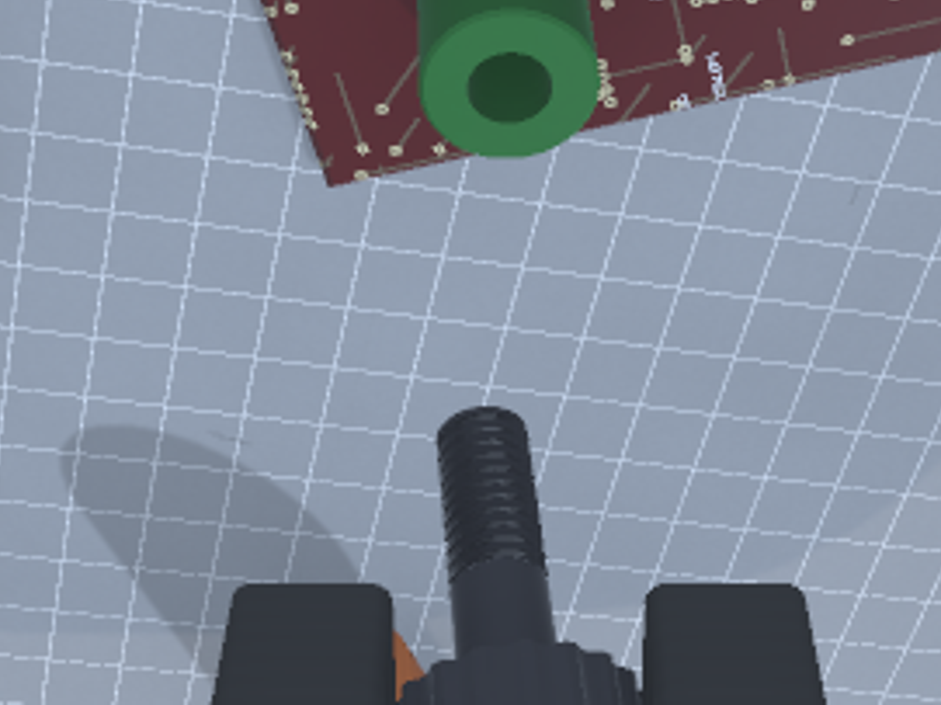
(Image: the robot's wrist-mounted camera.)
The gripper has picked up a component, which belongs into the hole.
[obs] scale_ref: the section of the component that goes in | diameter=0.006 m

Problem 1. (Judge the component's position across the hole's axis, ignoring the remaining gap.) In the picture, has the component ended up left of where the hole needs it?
Yes
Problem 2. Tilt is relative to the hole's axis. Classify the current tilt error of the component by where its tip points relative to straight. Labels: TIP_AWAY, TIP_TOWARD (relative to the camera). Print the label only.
TIP_TOWARD
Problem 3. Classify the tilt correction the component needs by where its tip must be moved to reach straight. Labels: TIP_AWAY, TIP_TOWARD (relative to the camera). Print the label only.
TIP_AWAY
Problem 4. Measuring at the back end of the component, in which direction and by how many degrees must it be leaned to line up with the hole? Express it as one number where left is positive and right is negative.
+2.9°
